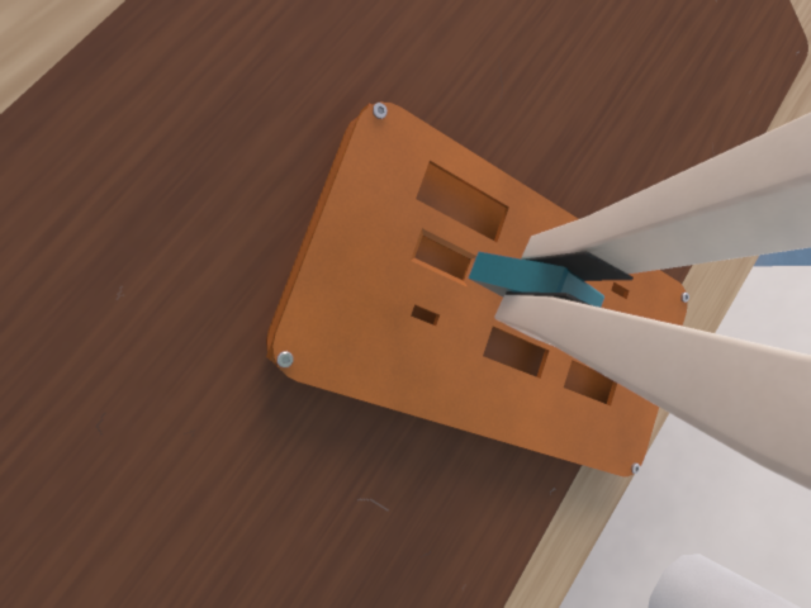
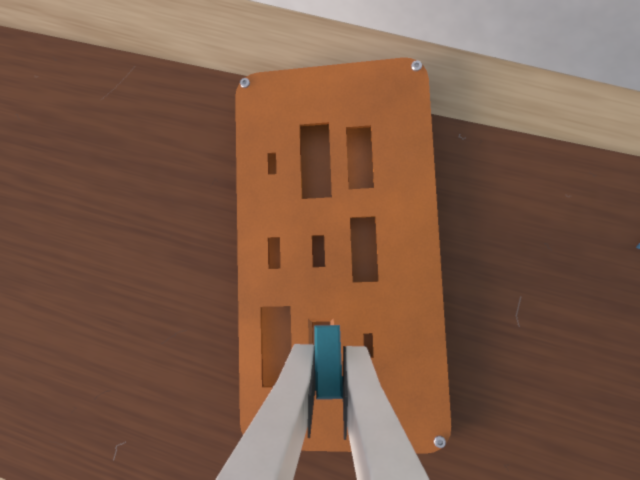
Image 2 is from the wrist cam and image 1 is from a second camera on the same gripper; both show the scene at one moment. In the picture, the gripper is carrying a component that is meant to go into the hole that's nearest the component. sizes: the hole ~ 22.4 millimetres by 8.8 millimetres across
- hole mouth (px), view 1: (445, 258)
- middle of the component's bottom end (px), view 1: (493, 277)
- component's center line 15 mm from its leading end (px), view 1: (534, 286)
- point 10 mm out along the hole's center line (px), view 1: (460, 257)
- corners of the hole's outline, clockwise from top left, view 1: (424, 234), (473, 259), (465, 281), (416, 257)
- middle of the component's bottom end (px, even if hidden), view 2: (330, 364)
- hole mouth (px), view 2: (321, 345)
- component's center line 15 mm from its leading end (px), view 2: (329, 362)
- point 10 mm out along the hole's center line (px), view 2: (319, 350)
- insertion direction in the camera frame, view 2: [0.12, 0.09, 0.99]
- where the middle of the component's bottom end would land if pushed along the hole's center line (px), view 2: (337, 346)
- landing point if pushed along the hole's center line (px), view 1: (437, 276)

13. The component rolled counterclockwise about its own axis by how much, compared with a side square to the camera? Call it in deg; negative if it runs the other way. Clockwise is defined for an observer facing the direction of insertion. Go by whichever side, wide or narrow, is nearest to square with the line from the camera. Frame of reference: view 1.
-11

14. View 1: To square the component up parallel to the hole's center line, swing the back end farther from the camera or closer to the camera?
closer

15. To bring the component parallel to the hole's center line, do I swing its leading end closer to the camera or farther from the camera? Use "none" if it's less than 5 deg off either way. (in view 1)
farther

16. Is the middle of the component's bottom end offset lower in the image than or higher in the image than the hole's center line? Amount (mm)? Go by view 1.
7 mm lower

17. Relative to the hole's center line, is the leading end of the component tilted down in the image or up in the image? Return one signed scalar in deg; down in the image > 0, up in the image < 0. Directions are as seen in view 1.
-10

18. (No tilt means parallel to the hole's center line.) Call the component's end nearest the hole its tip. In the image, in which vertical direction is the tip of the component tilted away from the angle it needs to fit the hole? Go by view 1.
Up

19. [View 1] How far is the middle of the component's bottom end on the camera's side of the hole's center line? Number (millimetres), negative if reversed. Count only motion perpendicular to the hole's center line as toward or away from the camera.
+3

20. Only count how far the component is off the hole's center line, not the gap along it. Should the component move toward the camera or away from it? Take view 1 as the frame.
away

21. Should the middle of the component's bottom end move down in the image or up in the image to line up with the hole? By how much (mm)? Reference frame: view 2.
0 mm

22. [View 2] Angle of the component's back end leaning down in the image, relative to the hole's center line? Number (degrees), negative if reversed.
-15

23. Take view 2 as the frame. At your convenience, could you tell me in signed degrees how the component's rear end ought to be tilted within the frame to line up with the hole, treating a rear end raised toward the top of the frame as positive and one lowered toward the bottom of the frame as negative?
-15°

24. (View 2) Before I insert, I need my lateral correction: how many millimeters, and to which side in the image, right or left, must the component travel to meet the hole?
7 mm, left

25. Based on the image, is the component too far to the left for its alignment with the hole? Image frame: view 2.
No
